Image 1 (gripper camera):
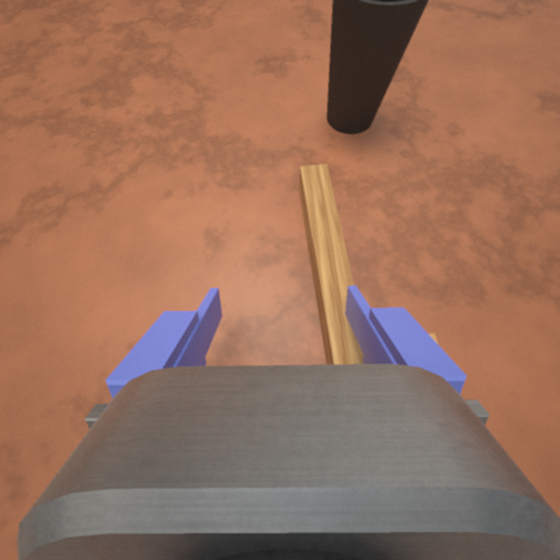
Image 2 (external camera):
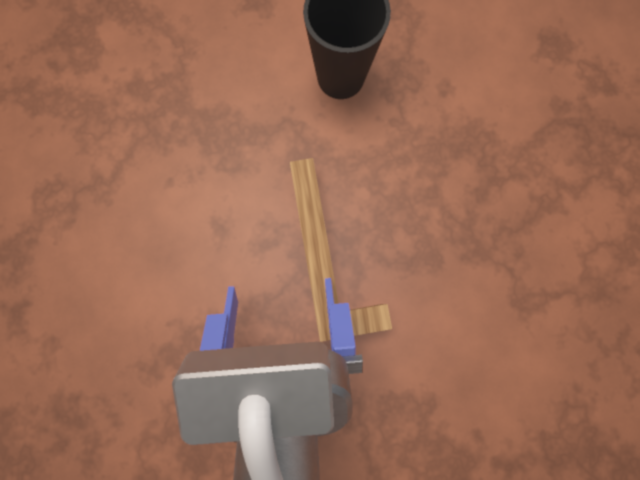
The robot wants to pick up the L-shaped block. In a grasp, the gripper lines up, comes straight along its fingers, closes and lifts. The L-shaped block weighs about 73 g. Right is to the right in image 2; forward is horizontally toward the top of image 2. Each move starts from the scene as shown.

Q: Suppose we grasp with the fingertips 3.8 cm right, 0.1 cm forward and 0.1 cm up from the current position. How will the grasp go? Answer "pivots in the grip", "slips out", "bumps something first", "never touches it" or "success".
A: never touches it

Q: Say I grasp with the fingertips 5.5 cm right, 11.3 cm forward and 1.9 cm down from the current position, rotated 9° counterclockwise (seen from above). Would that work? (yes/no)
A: no

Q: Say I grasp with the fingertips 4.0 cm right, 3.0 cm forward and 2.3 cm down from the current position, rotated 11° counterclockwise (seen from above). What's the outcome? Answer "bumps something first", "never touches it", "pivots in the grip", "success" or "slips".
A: success

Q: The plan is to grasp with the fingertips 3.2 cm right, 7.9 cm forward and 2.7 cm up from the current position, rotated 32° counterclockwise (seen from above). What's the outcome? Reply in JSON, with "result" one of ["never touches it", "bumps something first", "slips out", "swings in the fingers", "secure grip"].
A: {"result": "never touches it"}
